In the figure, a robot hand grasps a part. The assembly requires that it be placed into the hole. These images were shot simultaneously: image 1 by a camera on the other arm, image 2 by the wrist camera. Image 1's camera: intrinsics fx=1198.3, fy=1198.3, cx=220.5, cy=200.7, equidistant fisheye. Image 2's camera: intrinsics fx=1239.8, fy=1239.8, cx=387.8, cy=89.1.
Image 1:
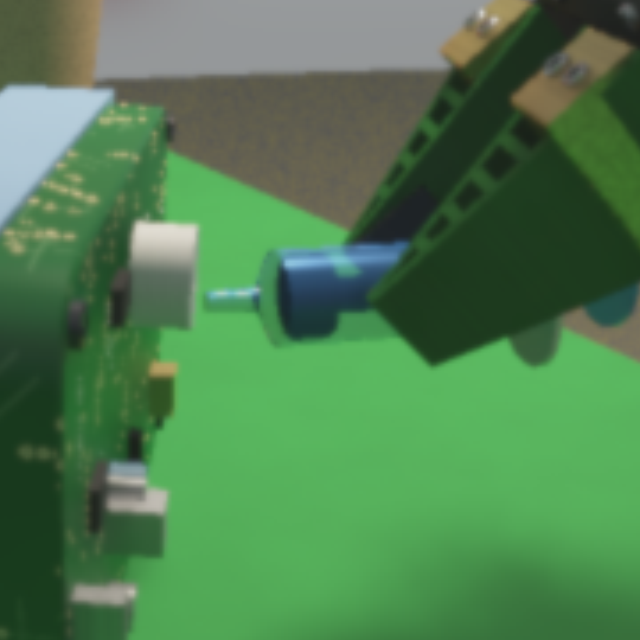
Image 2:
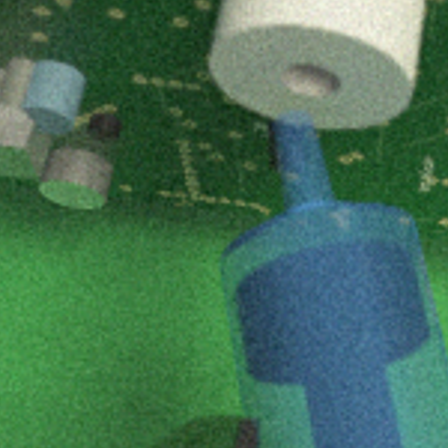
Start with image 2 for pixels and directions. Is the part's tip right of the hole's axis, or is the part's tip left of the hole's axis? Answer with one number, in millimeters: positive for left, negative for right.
0.9
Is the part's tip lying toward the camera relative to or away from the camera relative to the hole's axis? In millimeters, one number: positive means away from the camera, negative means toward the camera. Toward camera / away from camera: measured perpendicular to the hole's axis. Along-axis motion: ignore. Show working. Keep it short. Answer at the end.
Image 2: leading end at (292, 119), hole at (310, 80)
Image 1: leading end at (205, 302), hole at (194, 278)
Let g be the gap along the axis, d the offset away from image 2's camera, and s the offset to the right in image 2
s ≈ -0.9 mm
In image 2 it looks 3.5 mm out along the axis: 0.87 g + 0.49 d = 3.5
In image 1 it looks 3.8 mm across the axis (down is positive): 0.98 d - 0.21 s = 3.8
Solving: g = 1.9 mm, d = 3.7 mm
So: 3.7
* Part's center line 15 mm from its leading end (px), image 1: (294, 297)
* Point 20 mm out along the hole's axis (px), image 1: (320, 285)
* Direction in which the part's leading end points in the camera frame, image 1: [-0.96, 0.03, -0.29]
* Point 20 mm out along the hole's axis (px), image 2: (268, 314)
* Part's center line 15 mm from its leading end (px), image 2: (326, 288)
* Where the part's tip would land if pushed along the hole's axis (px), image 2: (296, 99)
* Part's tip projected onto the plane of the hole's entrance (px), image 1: (193, 302)
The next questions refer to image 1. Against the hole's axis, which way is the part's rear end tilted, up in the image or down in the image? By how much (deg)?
6° up
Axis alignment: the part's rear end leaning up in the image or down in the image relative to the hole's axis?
Up
